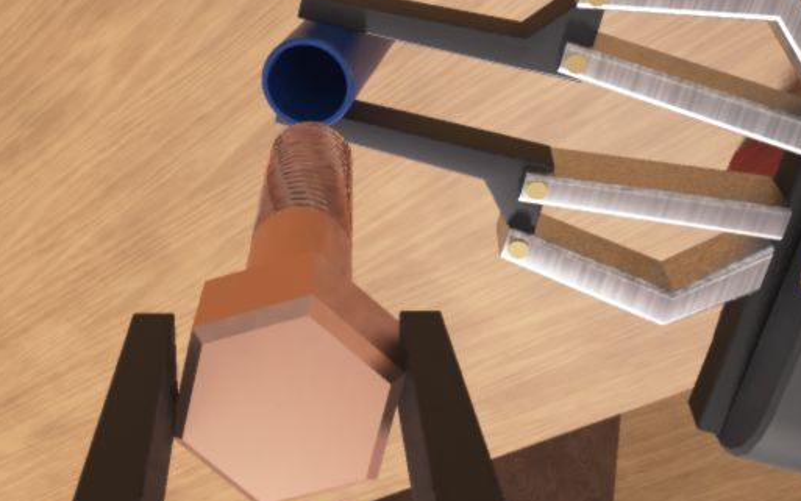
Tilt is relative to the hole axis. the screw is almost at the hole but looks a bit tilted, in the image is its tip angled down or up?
its tip is angled down.
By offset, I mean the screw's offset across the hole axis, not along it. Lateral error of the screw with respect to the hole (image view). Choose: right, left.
Right
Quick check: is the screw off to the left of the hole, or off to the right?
It's off to the right.
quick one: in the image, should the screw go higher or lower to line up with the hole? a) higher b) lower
a
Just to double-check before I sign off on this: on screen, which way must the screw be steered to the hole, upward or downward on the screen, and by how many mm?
Upward, 6.3 mm
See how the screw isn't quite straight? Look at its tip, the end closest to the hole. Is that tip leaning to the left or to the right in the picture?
Left
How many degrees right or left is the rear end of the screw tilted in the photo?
12° right.
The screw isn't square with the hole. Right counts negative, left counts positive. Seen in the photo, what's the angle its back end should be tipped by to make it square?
12°
